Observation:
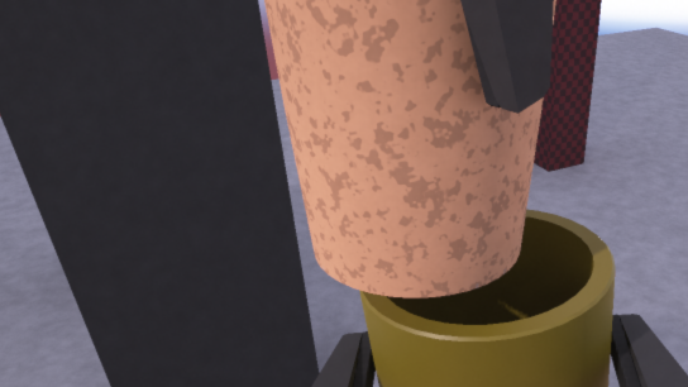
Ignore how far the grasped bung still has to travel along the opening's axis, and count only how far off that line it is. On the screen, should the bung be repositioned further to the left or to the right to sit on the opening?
It should be repositioned further to the right.

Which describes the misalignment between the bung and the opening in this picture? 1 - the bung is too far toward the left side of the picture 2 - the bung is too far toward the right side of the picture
1

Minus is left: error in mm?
-9.4 mm

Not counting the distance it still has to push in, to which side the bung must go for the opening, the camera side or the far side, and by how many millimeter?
To the far side, 1.6 mm.

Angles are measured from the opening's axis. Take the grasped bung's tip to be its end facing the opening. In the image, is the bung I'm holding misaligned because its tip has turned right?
No

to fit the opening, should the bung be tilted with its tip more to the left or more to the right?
right
